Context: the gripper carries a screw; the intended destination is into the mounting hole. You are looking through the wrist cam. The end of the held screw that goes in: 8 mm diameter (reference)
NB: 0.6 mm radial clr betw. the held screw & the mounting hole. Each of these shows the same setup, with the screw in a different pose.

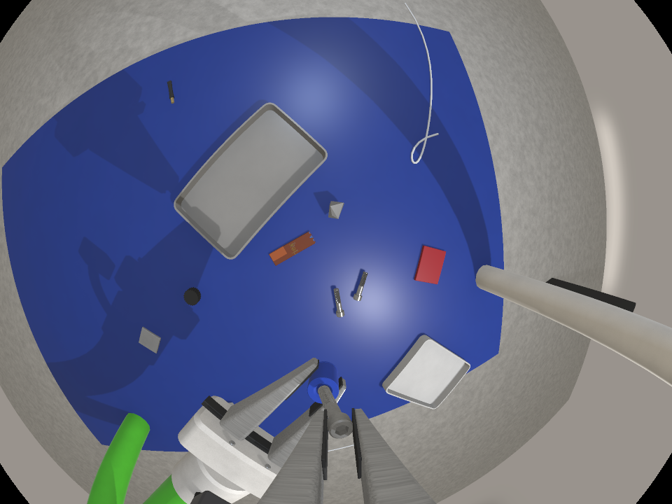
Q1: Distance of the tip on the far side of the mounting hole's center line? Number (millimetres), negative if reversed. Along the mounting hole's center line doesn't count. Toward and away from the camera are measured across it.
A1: -3

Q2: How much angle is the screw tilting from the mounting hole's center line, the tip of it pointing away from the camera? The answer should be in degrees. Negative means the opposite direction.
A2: 2
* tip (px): [323, 390]
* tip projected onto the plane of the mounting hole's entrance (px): [323, 388]
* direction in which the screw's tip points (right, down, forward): [-0.23, 0.05, 0.97]

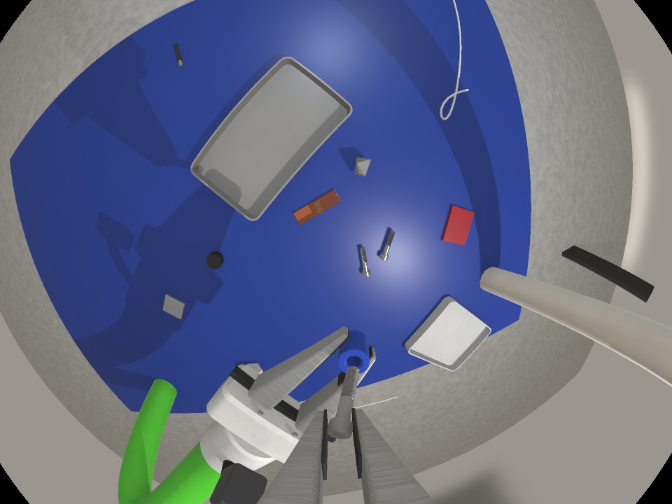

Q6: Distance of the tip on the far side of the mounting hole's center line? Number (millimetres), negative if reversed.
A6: -2

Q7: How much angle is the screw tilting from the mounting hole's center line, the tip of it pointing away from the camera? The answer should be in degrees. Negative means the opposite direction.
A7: -17
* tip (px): [353, 369]
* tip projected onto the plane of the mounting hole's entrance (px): [353, 360]
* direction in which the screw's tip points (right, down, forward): [0.22, -0.44, 0.87]

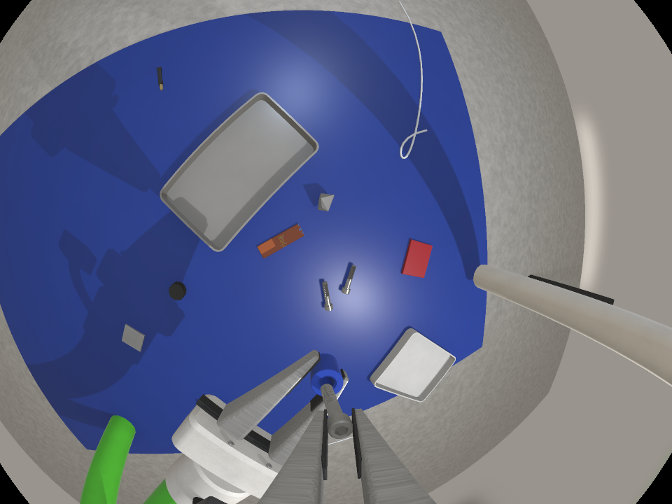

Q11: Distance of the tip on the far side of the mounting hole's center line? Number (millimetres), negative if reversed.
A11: 3

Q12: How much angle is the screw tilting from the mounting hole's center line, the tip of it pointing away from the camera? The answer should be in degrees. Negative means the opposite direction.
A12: -1
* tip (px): [326, 388]
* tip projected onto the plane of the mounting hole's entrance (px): [326, 388]
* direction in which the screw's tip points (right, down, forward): [-0.19, 0.02, 0.98]

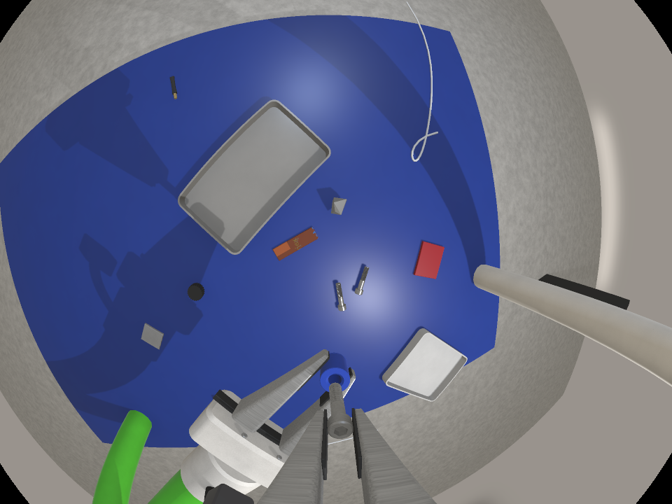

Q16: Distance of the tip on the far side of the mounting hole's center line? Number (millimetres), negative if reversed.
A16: -1

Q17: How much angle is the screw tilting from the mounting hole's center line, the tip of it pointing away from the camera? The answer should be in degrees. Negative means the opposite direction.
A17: -1
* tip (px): [335, 387]
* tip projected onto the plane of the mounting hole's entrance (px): [334, 379]
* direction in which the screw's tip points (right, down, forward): [-0.05, 0.00, 1.00]

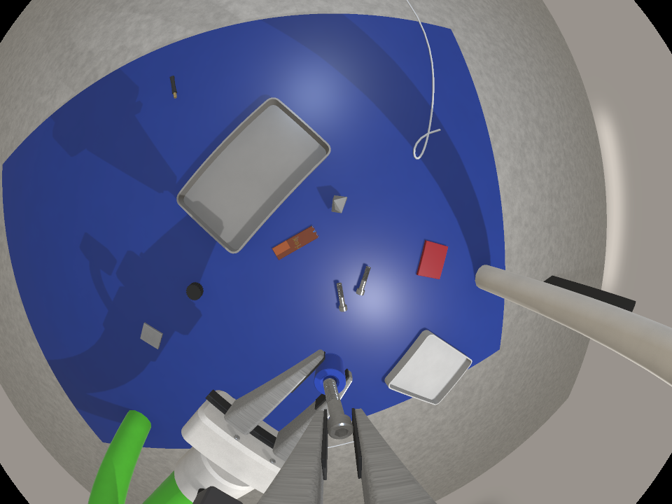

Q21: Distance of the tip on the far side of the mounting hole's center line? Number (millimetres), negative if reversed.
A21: -2

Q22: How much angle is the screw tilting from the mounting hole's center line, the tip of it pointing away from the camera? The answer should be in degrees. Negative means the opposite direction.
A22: -8
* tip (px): [329, 382]
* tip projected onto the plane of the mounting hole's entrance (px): [329, 379]
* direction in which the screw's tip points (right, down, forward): [-0.14, -0.11, 0.98]
